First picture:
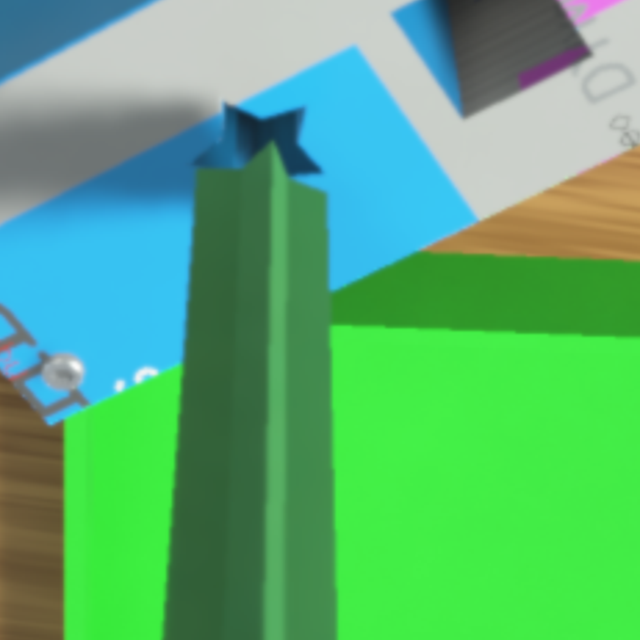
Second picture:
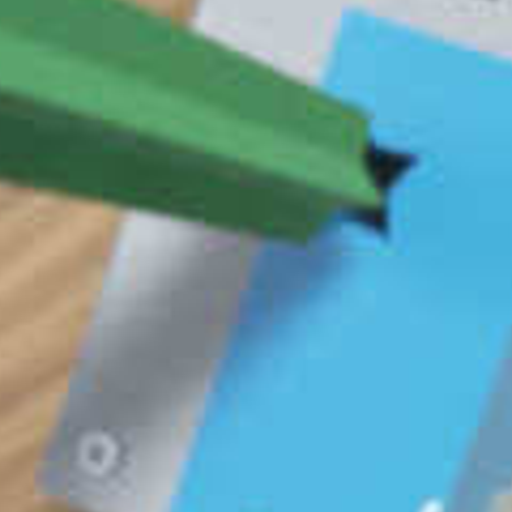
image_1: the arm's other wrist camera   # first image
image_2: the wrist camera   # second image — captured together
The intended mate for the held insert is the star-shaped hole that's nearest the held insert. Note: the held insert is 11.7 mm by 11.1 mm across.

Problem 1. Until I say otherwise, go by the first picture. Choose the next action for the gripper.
Twist the held insert 27.9 deg clockwise, as seen from its back end. Then push it straight in.
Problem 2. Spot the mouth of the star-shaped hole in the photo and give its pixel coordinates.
[258, 151]
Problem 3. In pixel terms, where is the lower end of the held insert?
[257, 193]
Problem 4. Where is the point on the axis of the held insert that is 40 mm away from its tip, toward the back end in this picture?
[248, 529]
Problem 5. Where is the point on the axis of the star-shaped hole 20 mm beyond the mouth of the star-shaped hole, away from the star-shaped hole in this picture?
[254, 291]
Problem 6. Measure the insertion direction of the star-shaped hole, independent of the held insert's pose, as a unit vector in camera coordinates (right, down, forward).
[0.00, -0.49, 0.87]
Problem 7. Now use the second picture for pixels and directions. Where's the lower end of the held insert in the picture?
[322, 170]
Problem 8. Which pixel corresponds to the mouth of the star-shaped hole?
[348, 179]
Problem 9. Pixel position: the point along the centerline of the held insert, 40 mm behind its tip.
[83, 90]
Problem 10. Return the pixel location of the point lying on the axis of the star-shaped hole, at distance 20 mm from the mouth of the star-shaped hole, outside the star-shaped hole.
[257, 149]
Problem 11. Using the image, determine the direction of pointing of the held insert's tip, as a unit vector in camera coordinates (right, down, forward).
[0.33, -0.02, 0.94]
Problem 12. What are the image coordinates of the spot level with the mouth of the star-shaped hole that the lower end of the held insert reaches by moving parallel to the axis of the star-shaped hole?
[348, 179]
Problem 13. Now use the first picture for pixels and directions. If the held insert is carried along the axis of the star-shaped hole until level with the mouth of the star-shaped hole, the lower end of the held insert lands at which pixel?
[258, 151]
